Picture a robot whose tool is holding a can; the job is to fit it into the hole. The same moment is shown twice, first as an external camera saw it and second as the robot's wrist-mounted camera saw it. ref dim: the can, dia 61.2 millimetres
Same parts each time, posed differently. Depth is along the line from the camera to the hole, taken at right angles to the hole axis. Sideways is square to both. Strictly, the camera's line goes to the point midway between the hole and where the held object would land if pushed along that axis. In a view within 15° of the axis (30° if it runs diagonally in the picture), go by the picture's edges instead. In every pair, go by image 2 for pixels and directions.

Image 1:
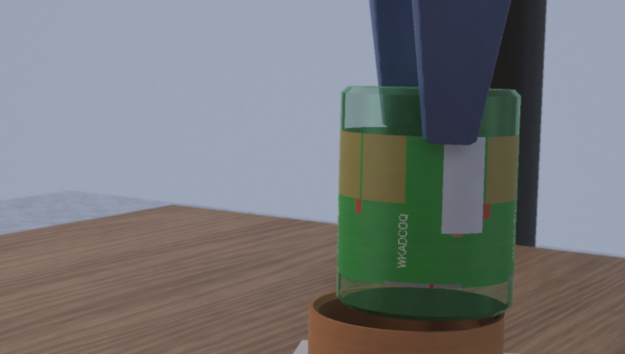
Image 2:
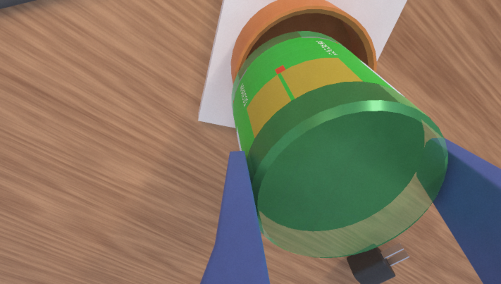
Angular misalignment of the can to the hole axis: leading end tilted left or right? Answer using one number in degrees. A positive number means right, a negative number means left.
-1
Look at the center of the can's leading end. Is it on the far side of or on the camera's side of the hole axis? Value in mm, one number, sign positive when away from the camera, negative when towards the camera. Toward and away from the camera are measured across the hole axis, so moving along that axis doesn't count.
1.3
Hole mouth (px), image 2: (305, 83)

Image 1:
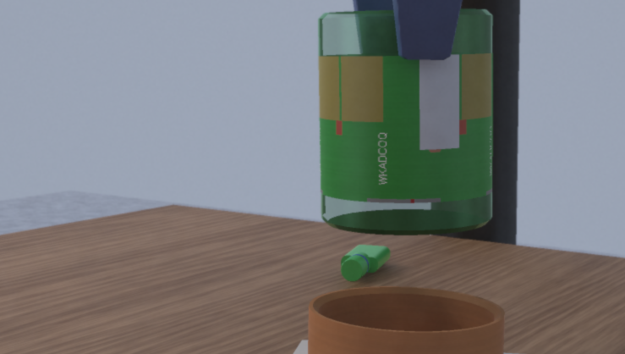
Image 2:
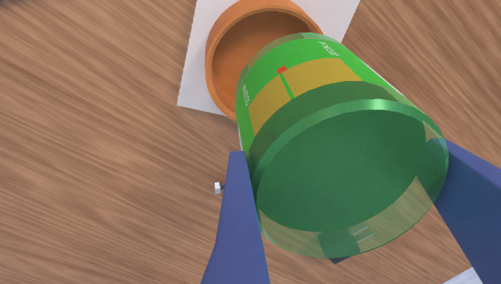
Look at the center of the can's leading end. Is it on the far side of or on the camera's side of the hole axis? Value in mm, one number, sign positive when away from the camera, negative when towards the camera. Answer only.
5.5
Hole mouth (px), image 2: (267, 73)

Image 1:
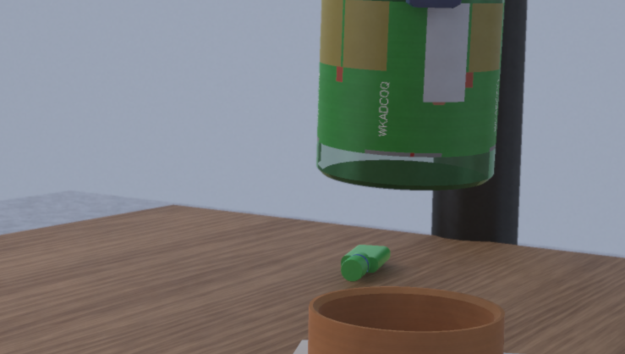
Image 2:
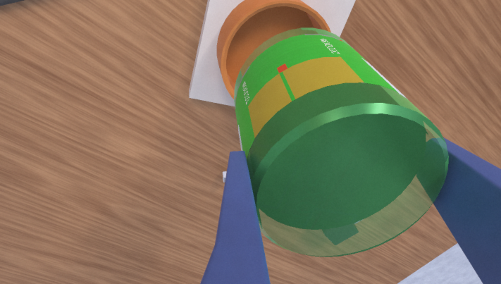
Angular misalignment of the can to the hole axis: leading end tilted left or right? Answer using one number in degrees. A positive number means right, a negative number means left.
4
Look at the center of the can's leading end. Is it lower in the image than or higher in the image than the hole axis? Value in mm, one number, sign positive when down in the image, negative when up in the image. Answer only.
-2.7
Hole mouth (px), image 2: (278, 63)

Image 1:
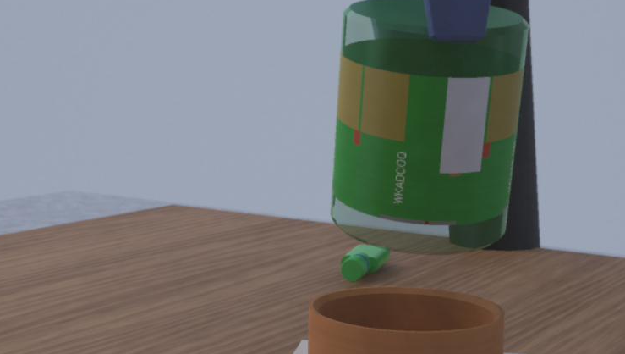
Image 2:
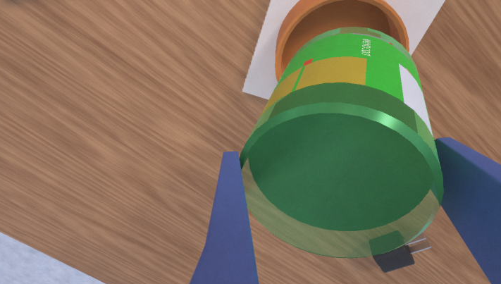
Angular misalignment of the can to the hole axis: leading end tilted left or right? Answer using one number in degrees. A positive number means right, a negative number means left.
11
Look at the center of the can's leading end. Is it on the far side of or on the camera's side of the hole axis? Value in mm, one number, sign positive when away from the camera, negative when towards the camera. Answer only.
2.4
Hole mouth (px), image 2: (339, 64)

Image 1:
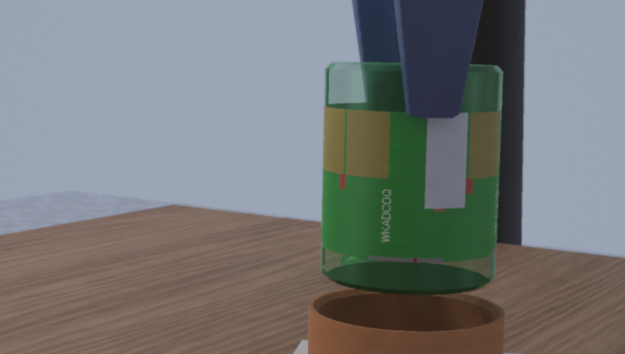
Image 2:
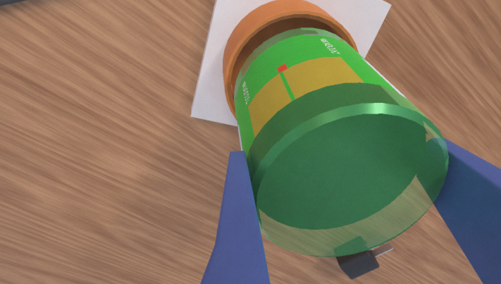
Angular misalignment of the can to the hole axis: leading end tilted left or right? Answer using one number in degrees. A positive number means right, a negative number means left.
0
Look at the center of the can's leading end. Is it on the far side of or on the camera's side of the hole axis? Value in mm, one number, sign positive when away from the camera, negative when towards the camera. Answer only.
0.0
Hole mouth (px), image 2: (292, 83)
